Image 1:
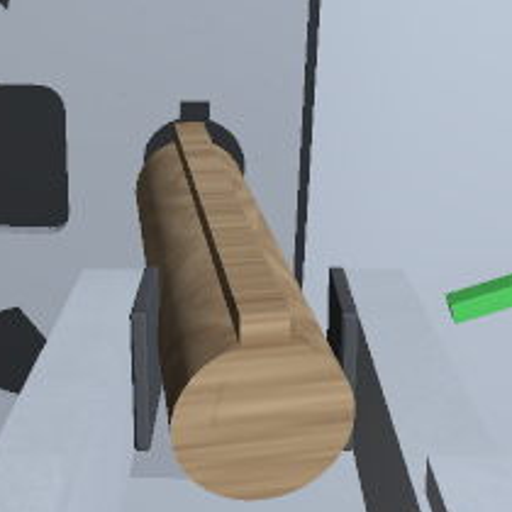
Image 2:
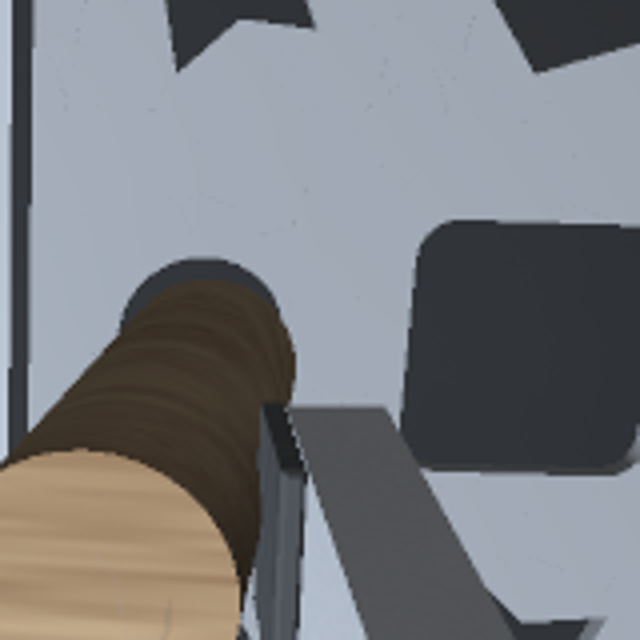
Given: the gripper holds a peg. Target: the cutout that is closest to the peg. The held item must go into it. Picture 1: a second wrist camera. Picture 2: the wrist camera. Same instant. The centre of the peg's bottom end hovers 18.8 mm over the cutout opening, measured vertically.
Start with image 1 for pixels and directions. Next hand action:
Tilt the peg's tail end 10° left, pivoting on its leading end. Then slide it straight in.
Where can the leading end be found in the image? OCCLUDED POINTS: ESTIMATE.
(189, 190)
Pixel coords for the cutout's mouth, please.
(193, 166)
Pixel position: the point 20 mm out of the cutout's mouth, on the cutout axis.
(188, 192)
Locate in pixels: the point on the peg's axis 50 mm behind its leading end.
(218, 281)
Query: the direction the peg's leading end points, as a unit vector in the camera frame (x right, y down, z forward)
[-0.17, -0.33, 0.93]
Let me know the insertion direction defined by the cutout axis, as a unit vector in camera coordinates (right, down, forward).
[0.00, -0.33, 0.95]
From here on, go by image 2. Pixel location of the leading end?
(207, 366)
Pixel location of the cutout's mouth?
(202, 341)
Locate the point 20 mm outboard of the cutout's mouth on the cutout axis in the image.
(209, 368)
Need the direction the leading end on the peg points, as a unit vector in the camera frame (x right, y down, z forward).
[0.17, -0.29, 0.94]
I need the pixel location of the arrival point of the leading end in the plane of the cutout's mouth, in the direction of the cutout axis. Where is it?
(200, 341)
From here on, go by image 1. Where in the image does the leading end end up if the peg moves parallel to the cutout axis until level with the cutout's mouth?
(194, 166)
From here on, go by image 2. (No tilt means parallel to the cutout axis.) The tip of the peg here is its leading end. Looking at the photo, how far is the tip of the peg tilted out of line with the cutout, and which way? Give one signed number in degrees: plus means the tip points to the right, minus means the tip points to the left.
10°
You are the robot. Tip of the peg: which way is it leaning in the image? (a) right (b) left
a
